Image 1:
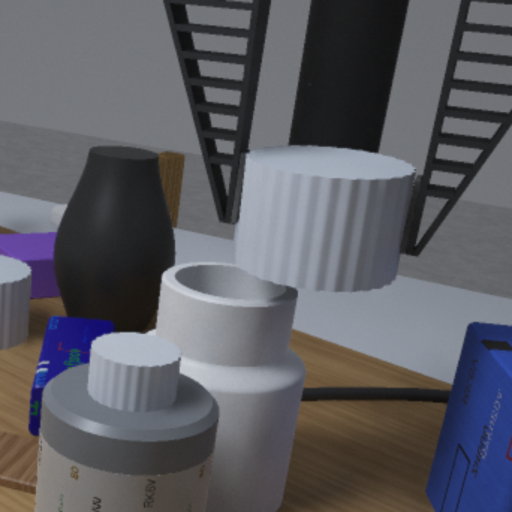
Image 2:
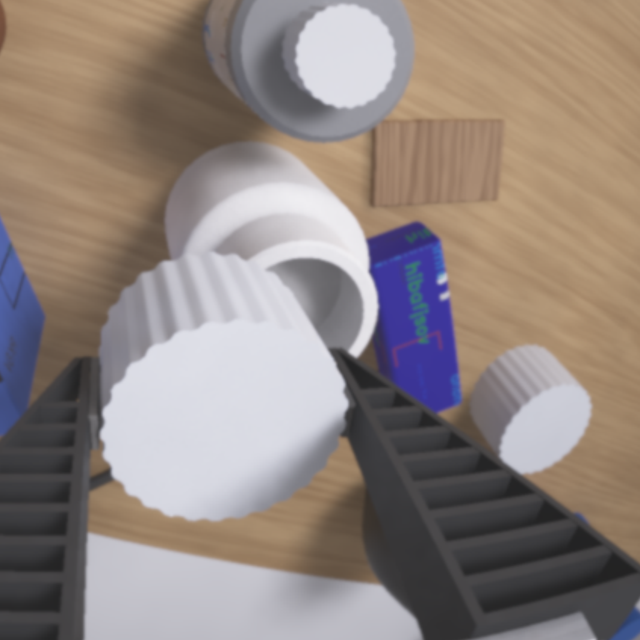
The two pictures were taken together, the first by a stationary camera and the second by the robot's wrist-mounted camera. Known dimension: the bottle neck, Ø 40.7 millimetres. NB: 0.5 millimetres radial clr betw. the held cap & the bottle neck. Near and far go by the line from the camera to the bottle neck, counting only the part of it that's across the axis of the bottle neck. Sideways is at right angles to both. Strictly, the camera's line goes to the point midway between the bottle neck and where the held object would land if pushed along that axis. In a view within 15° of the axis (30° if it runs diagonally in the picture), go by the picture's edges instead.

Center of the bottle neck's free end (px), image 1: (230, 281)
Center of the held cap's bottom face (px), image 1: (314, 266)
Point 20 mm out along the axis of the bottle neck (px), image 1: (239, 215)
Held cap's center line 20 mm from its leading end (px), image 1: (324, 197)
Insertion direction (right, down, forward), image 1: [-0.08, 0.92, 0.39]
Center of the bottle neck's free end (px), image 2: (298, 322)
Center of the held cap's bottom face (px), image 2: (203, 348)
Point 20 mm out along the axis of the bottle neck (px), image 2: (320, 368)
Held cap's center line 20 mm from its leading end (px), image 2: (218, 400)
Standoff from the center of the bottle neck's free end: 9.1 mm
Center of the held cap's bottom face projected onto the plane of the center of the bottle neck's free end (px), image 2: (199, 328)
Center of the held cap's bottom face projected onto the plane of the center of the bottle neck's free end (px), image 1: (308, 296)
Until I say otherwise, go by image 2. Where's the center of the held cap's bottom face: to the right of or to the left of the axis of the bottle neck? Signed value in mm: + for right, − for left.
-22.3
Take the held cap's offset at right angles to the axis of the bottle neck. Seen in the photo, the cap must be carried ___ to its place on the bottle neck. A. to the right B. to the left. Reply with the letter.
A
